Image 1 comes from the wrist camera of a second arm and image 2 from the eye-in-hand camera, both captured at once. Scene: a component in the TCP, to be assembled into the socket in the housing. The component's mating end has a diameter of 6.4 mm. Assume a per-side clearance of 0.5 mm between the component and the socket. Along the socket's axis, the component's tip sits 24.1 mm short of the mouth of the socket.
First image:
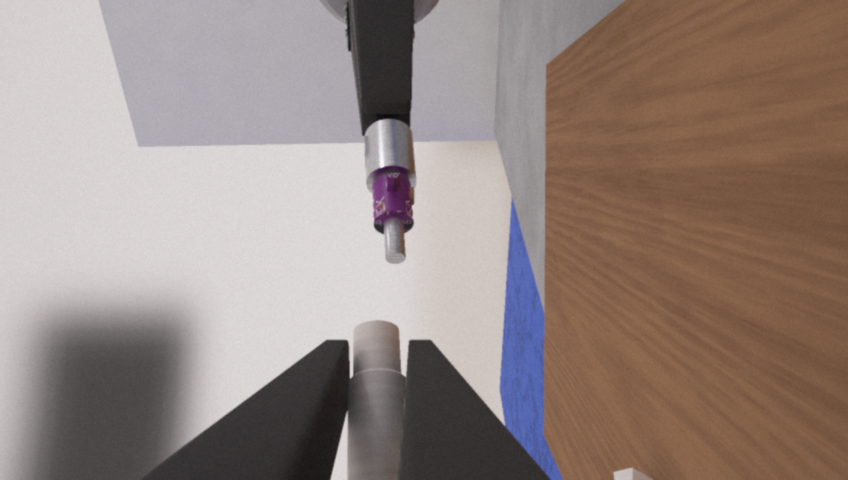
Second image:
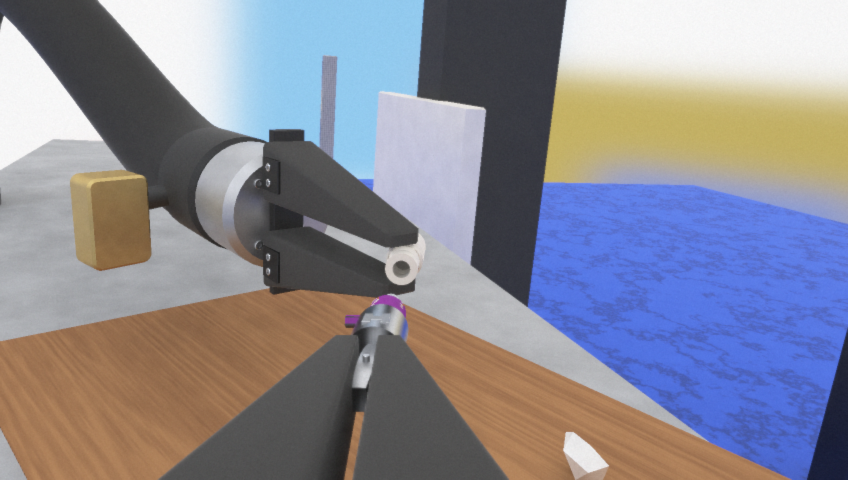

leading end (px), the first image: (395, 258)
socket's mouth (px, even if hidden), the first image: (376, 331)
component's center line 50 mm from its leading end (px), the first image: (389, 143)
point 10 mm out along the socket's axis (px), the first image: (375, 301)
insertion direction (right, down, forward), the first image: [0.07, 0.80, -0.59]
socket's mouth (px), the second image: (401, 269)
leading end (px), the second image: (391, 301)
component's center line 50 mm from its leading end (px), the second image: (375, 350)
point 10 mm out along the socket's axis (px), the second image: (399, 275)
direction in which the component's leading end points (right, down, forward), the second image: [0.04, -0.19, 0.98]
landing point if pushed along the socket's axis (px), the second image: (396, 284)
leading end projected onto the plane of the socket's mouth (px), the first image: (399, 327)

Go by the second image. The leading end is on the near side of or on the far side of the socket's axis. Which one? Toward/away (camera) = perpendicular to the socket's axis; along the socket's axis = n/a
far side

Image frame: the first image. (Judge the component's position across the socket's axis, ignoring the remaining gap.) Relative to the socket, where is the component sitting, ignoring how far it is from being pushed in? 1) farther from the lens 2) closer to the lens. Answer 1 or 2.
2
